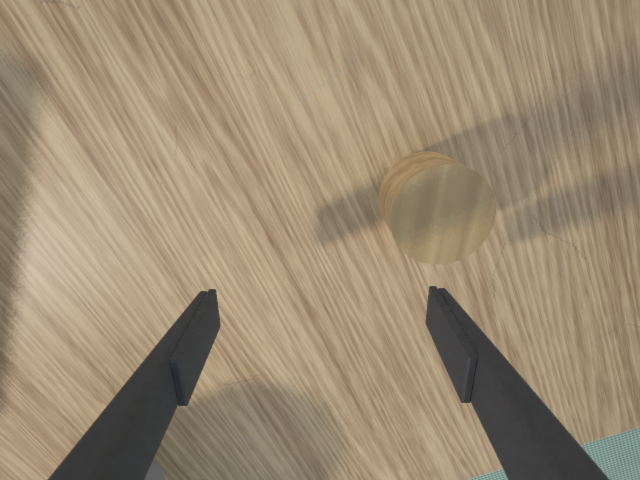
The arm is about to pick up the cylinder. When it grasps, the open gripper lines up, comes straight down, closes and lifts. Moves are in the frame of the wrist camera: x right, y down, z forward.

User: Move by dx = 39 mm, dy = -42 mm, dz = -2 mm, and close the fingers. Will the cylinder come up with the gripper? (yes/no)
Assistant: yes

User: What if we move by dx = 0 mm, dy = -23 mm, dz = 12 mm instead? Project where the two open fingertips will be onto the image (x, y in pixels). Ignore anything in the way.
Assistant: (228, 237) and (418, 234)

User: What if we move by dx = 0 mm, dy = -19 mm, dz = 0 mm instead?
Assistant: (218, 250) and (426, 247)

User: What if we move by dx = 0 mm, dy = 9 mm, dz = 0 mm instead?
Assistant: (218, 333) and (426, 331)

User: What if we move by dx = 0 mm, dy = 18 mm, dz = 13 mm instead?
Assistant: (228, 349) and (416, 347)

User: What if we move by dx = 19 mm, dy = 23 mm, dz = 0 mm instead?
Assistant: (278, 376) and (486, 374)

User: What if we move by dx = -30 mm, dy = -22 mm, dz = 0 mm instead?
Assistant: (128, 239) and (335, 236)
